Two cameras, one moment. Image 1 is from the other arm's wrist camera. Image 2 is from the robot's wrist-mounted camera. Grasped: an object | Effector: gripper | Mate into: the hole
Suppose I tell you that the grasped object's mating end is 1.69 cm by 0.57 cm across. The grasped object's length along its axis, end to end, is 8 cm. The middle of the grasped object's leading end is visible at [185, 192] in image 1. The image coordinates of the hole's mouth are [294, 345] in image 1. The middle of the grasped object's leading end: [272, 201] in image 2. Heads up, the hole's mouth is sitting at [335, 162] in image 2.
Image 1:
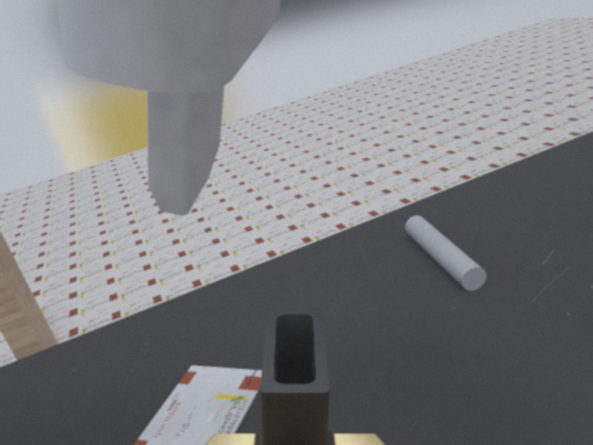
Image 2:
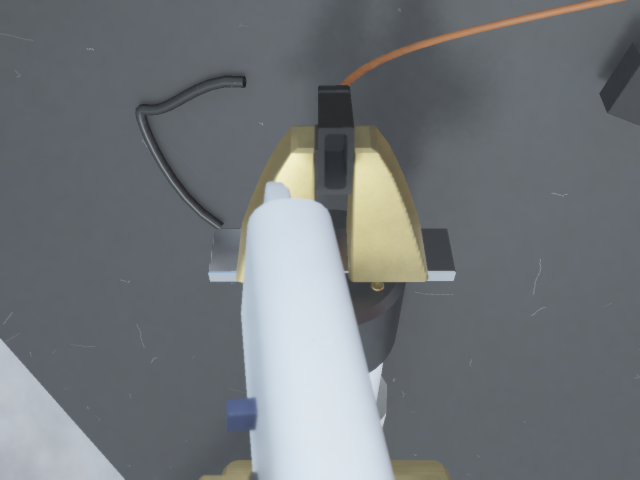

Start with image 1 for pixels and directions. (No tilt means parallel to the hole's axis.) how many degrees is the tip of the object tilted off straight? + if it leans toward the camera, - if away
-10°
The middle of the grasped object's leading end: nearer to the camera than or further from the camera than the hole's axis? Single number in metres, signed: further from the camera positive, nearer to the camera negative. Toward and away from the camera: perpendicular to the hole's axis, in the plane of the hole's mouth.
0.0051
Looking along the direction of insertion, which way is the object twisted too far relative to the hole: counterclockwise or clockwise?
clockwise
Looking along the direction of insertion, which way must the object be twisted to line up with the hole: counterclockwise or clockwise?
counterclockwise
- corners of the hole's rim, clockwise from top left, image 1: [276, 314], [312, 314], [316, 384], [272, 384]
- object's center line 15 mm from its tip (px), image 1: [189, 94]
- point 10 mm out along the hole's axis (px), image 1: [294, 292]
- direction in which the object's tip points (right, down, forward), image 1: [-0.15, 0.82, 0.56]
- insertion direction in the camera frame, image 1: [0.00, 0.90, 0.43]
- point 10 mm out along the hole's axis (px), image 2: [336, 180]
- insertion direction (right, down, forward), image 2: [0.00, -0.60, 0.80]
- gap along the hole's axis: 0.0252 m
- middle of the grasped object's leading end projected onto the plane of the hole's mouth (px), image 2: [278, 151]
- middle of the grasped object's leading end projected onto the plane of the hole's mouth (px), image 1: [198, 333]
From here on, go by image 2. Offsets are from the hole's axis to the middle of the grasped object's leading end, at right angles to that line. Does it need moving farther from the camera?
Yes.
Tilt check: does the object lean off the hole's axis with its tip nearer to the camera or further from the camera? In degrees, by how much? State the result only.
9° nearer
